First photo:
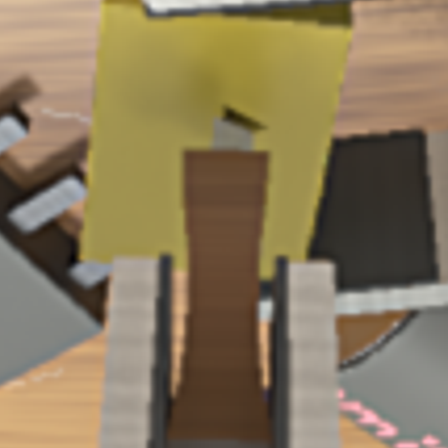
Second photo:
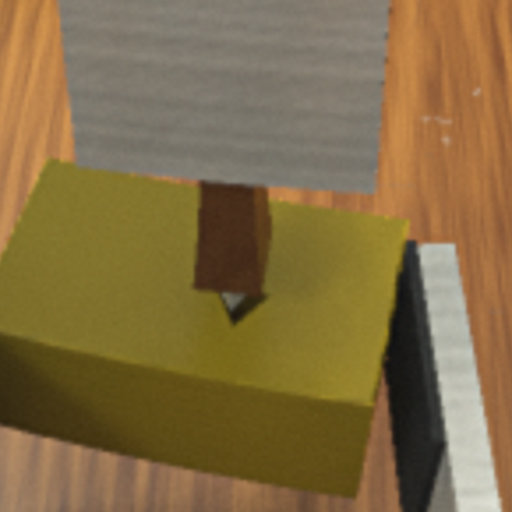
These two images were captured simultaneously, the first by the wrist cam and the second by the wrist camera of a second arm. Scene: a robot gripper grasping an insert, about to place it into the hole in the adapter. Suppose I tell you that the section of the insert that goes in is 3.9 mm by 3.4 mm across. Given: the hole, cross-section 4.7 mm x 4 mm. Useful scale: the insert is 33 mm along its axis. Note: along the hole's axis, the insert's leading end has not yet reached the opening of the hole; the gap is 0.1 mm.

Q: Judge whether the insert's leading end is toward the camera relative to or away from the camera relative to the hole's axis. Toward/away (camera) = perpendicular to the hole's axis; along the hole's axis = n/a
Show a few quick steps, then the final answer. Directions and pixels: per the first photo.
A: The first photo: tip at (226, 131), hole at (237, 125)
The second photo: tip at (234, 291), hole at (240, 302)
Let g be the gap along the axis, d the offset away from the first photo's camera, and s the offset to the right in the first photo
s ≈ -0.9 mm
In the first photo it looks 0.5 mm out along the axis: 0.71 g + 0.7 d = 0.5
In the second photo it looks -0.5 mm across the axis (right is positive): -0.99 d - 0.11 s = -0.5
Solving: g = 0.1 mm, d = 0.6 mm
Answer: away
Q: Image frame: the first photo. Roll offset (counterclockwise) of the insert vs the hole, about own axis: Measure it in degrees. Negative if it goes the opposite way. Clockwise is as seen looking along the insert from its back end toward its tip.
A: 5
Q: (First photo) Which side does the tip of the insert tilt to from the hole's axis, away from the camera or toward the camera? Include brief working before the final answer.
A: Tip at (226, 131)
30 mm back along its center line: (219, 421)
If it were straight, that would be at (215, 415)
The difference has a component of 6.2 px away from the camera
At about 7.54 px/mm, that's 6.2 / 7.54 = 0.8 mm
Its back end leans asin(0.8 / 30) = 2° that way, so its tip points toward the camera
Answer: toward
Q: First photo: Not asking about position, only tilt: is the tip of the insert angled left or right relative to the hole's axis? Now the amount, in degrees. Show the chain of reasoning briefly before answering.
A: Tip at (226, 131)
30 mm back along its center line: (219, 421)
If it were straight, that would be at (215, 415)
The difference has a component of 4.9 px right
At about 14.16 px/mm, that's 4.9 / 14.16 = 0.3 mm
Its back end leans asin(0.3 / 30) = 1° that way, so its tip points left
Answer: left, 1 deg
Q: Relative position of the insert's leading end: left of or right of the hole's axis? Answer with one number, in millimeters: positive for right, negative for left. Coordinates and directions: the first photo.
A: -0.9
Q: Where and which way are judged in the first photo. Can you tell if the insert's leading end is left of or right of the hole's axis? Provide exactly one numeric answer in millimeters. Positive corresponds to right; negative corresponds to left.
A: -0.9
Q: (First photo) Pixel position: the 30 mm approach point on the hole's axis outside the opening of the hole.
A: (228, 409)
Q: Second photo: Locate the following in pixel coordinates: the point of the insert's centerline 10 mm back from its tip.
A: (232, 217)
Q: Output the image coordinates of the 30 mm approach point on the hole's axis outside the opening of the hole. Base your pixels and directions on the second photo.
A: (249, 44)
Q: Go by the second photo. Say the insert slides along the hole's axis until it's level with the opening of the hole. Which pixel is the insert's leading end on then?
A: (234, 293)
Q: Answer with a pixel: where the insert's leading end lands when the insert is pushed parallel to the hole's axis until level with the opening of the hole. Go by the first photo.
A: (226, 130)
